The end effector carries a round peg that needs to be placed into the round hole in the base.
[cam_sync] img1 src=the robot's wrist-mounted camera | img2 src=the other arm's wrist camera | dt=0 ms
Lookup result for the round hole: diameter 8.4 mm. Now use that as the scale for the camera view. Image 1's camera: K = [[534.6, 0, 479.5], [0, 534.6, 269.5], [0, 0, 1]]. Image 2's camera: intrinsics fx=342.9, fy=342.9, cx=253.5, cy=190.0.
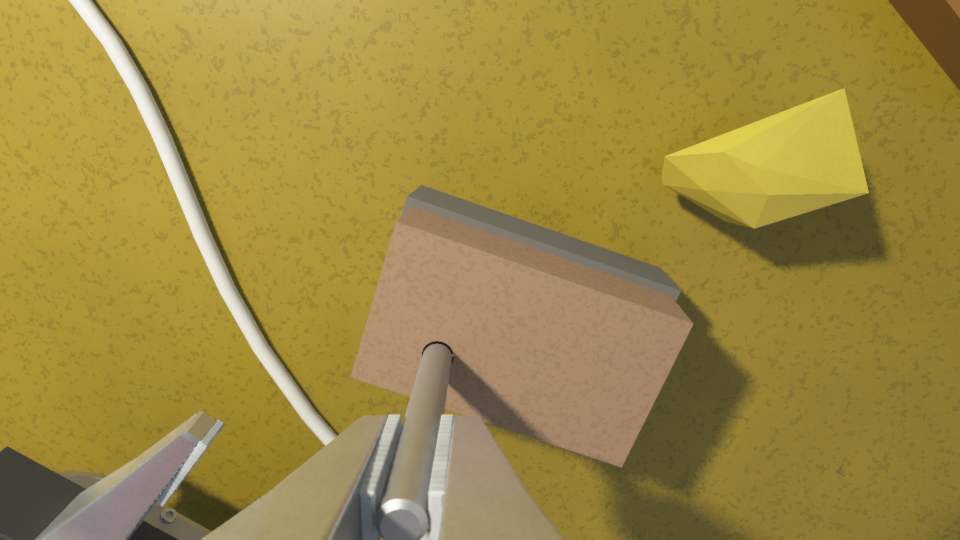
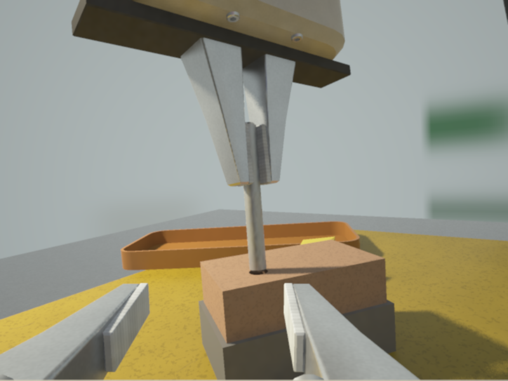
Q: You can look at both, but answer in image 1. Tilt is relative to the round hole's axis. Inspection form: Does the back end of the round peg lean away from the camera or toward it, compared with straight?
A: The back end leans 6° toward the camera.
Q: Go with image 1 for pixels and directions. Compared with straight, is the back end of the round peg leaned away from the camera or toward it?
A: Toward the camera
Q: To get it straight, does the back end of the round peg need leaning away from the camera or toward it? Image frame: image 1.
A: Away from the camera
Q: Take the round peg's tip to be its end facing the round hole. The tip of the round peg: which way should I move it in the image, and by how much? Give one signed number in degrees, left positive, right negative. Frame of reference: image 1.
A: -2°
